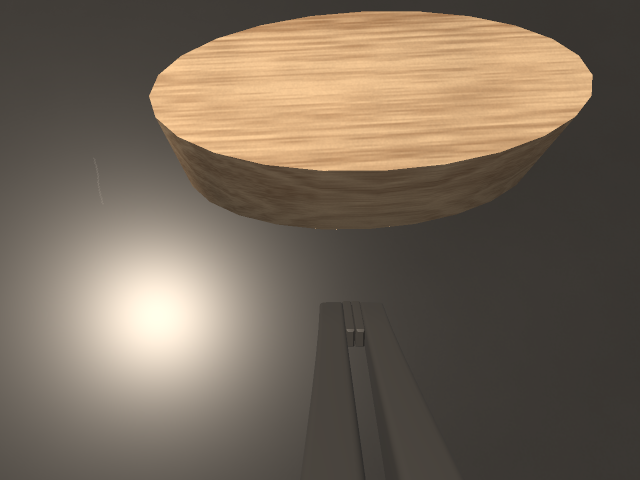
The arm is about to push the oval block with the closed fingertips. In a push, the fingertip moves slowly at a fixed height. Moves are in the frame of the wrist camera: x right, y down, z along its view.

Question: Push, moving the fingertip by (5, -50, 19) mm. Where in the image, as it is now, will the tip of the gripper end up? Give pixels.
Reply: (362, 147)

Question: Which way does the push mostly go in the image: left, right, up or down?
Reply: up

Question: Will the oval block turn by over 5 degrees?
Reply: No

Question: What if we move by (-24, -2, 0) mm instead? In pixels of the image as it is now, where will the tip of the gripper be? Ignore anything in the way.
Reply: (268, 302)
